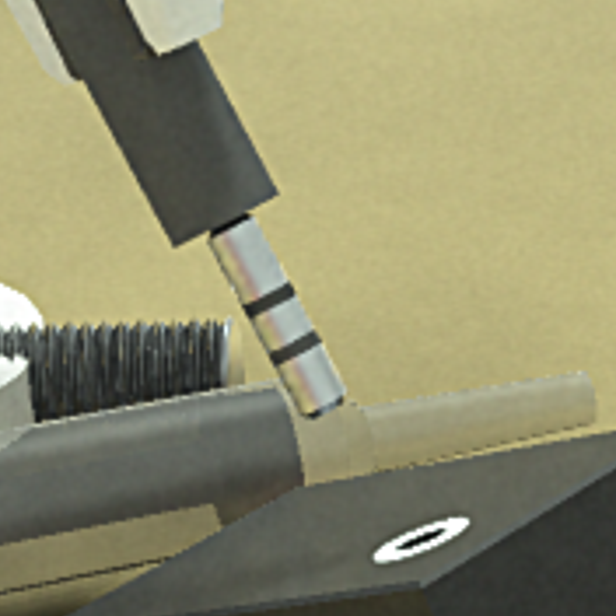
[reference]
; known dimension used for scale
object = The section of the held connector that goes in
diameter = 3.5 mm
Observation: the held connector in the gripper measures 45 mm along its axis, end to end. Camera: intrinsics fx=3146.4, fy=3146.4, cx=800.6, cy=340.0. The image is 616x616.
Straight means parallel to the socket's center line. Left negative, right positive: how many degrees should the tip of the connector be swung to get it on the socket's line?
-6°
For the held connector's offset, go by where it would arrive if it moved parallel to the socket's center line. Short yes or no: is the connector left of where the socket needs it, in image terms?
Yes
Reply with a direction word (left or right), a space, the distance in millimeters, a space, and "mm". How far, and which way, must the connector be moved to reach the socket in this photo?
right 2 mm
